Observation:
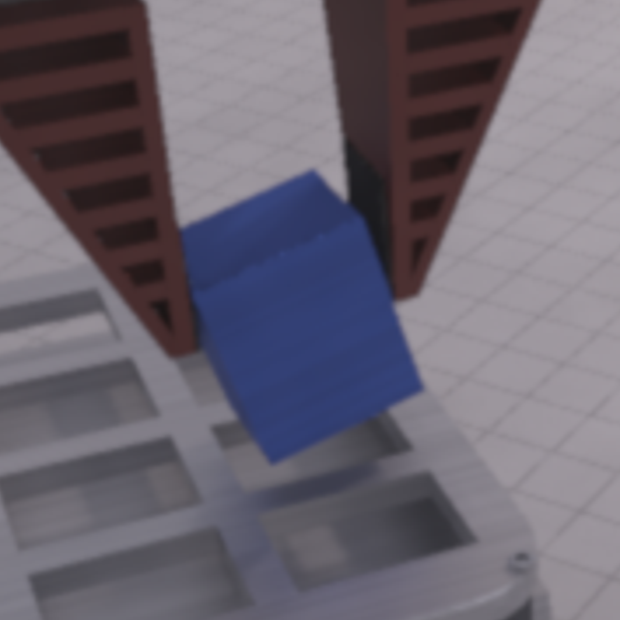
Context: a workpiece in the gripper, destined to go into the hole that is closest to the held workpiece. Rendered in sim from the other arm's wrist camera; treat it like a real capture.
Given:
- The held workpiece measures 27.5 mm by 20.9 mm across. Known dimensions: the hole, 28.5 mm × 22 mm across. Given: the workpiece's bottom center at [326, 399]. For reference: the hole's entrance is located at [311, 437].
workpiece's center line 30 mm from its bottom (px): [261, 243]
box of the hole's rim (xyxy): [208, 386, 415, 493]
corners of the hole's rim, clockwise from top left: [208, 426], [371, 386], [415, 450], [245, 493]
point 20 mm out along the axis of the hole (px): [296, 331]
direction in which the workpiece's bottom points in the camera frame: [0.20, 0.72, 0.67]
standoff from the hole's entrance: 6.6 mm
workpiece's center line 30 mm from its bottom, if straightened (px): [304, 231]
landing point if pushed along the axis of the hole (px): [331, 433]
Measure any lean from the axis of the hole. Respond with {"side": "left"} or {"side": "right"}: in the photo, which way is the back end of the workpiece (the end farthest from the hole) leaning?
{"side": "left"}
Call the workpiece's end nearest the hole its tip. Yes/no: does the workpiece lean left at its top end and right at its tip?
yes
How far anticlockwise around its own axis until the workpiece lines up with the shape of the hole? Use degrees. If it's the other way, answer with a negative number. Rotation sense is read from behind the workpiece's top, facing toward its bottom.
-2.8
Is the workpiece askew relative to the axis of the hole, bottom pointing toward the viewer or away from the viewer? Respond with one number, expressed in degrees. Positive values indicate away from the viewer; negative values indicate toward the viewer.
2.1
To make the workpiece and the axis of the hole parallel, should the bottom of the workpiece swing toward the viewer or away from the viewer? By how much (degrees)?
toward, 2.1 degrees
